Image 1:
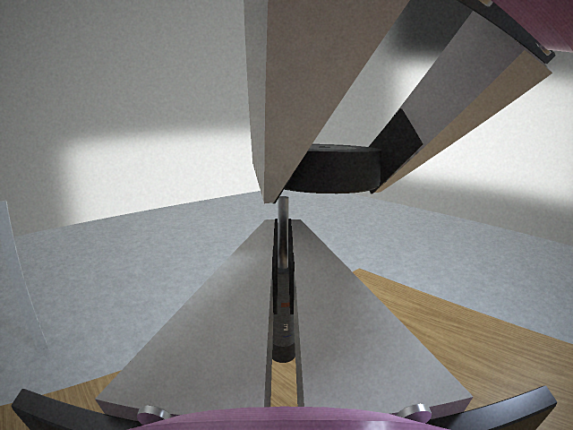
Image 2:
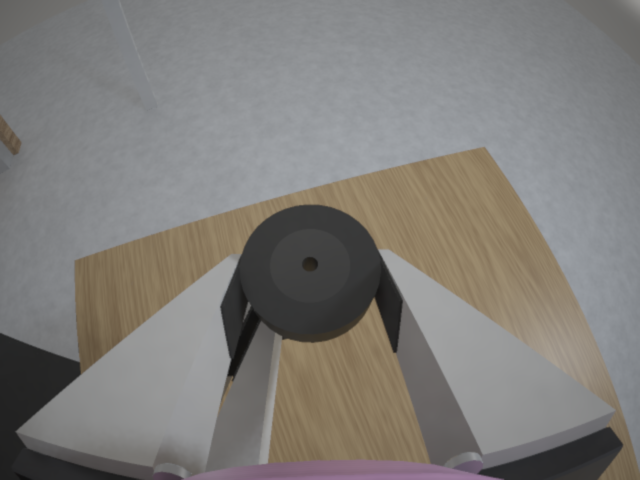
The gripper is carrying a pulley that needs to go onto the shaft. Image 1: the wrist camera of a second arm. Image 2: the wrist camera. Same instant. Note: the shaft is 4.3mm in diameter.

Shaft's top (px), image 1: (283, 197)
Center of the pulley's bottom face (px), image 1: (323, 182)
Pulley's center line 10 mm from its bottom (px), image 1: (324, 158)
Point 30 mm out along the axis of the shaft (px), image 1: (283, 119)
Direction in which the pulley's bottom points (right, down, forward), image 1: [0.00, 0.96, 0.28]
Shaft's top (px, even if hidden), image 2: (265, 282)
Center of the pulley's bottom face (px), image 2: (310, 280)
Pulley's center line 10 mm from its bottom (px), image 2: (310, 269)
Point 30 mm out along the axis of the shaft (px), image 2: (251, 246)
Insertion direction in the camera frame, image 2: [-0.01, 0.46, 0.89]
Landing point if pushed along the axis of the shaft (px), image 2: (311, 285)
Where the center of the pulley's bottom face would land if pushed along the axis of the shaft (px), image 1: (323, 194)
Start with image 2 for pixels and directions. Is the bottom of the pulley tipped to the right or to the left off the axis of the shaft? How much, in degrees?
0 deg
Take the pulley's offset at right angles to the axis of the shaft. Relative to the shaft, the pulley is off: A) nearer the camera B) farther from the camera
A
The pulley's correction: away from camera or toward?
Away from the camera.
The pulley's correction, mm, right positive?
-16.6 mm
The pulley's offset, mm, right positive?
16.6 mm
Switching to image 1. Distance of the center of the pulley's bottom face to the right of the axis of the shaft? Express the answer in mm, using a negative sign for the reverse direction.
15.9
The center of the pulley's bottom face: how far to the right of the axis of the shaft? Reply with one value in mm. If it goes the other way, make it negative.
15.9
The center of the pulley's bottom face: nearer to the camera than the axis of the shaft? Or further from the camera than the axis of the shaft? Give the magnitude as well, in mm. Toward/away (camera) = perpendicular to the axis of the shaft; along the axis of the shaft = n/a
Further, 6.9 mm
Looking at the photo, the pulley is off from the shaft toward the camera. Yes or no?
No
